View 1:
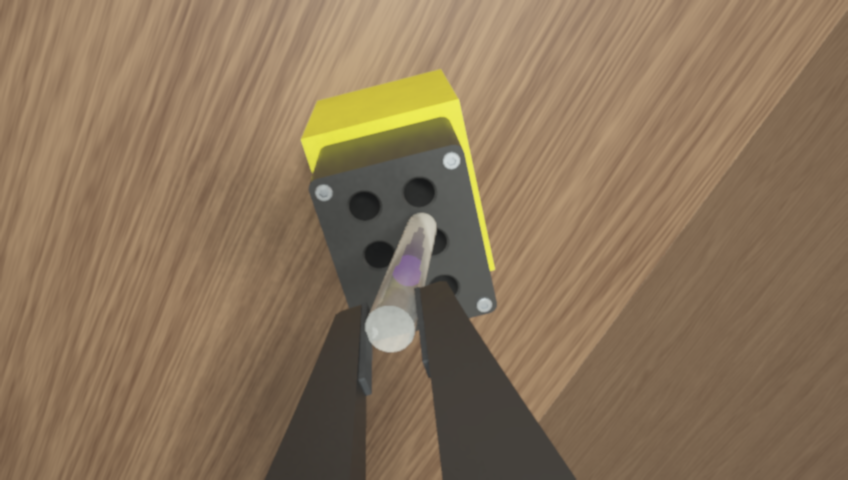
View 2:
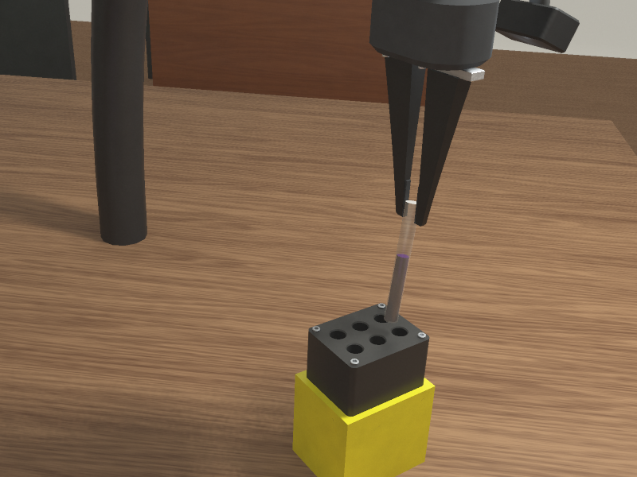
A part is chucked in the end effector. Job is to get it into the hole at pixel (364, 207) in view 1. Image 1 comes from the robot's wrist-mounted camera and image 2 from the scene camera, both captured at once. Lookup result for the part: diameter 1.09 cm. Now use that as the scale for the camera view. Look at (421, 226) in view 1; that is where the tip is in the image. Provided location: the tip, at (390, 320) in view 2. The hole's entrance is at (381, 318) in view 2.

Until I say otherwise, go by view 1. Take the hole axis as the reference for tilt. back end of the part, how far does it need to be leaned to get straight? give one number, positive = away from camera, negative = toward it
+10.2°

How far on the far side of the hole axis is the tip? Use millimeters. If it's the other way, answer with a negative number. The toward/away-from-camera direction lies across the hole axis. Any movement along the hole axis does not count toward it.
4

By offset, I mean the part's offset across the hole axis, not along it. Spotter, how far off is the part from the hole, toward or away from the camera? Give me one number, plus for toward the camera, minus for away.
-4 mm

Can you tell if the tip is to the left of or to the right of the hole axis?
Right

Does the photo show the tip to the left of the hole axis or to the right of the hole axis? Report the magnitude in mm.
Right, 21 mm

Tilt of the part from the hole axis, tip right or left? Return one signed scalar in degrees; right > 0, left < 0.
7.7

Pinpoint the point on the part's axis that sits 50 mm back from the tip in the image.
(408, 268)

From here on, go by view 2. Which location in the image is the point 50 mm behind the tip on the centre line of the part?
(402, 258)

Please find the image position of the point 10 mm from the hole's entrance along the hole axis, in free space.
(382, 307)

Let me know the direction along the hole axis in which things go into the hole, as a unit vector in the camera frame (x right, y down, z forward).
[-0.04, 0.89, 0.46]

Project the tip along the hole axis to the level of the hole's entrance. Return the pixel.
(389, 333)

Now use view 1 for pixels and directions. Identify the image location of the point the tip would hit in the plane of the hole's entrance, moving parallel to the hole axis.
(419, 214)

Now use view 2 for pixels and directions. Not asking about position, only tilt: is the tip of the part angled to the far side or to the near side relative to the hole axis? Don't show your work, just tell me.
Near side

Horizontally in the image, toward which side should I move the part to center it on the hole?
The left.

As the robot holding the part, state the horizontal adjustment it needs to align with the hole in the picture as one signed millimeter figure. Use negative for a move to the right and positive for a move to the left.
+7 mm
